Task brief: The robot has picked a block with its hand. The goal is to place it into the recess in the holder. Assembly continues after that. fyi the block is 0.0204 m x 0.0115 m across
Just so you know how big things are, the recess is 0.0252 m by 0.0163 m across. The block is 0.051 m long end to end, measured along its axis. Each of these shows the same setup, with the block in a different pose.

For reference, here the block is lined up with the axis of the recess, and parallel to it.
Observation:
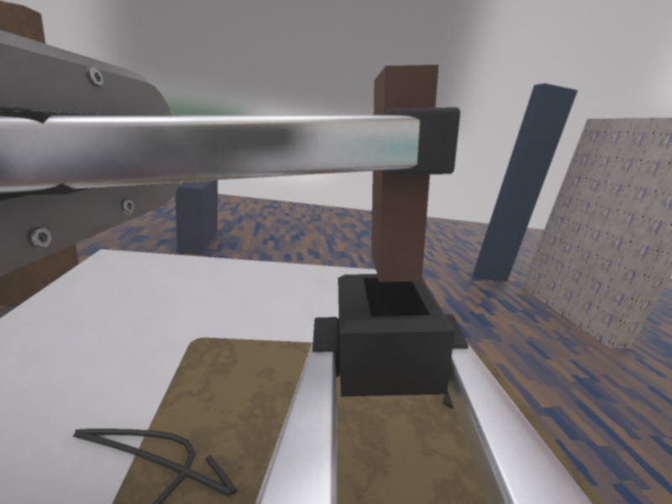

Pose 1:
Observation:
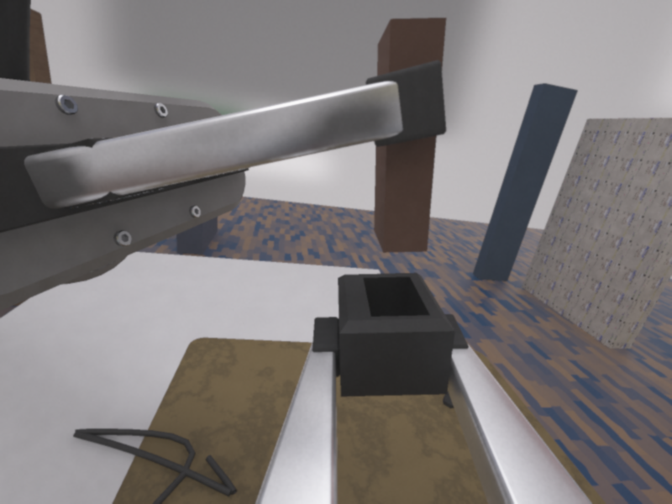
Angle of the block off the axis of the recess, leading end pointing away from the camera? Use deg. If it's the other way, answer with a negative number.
0

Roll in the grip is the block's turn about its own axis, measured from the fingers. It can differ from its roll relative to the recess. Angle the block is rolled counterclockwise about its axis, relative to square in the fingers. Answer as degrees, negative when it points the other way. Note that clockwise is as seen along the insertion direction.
15

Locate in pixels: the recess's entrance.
[392, 294]

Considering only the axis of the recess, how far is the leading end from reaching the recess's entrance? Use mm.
17.8 mm

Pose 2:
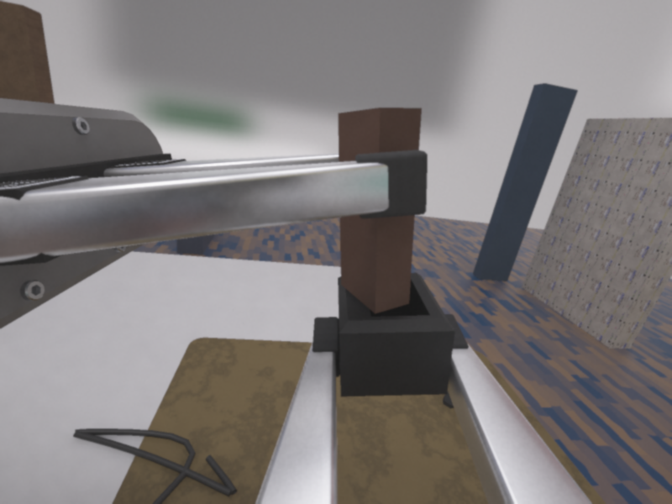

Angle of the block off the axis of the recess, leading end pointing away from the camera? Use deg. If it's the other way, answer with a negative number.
0

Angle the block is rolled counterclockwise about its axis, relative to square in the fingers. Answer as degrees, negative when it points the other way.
26

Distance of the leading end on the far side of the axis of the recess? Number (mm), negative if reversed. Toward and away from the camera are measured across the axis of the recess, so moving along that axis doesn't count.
-2.0

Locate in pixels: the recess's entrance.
[392, 294]

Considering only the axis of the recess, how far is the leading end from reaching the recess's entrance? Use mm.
1.0 mm

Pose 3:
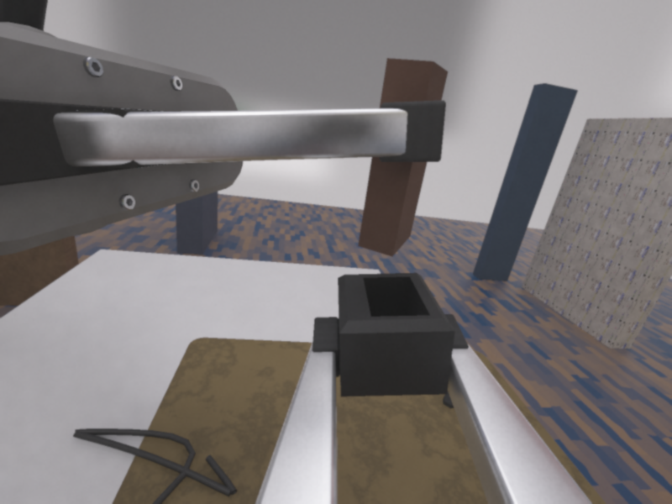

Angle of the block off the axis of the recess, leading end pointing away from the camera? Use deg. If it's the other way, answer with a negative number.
4

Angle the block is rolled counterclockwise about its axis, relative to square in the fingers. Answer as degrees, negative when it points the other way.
-13

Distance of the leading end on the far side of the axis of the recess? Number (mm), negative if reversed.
13.0

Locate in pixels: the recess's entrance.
[392, 294]

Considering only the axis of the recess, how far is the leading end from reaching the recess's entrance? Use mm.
13.0 mm

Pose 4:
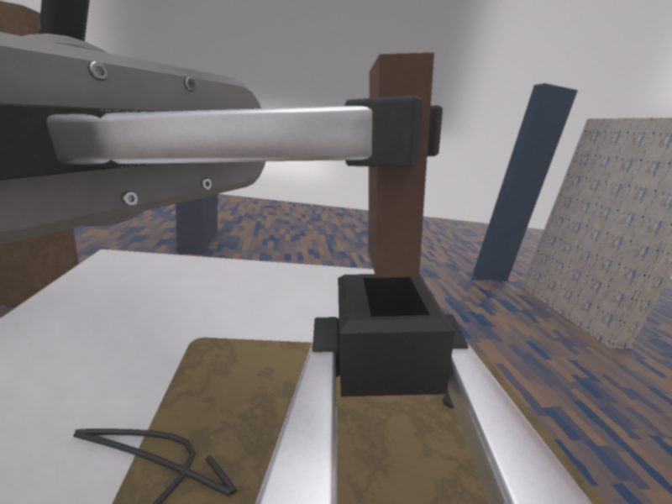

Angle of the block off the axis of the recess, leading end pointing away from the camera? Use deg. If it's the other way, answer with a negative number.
0

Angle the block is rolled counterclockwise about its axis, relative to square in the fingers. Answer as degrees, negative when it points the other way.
25

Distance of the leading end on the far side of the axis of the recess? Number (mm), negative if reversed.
-1.7

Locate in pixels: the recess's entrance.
[392, 294]

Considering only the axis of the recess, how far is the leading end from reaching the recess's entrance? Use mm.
11.3 mm
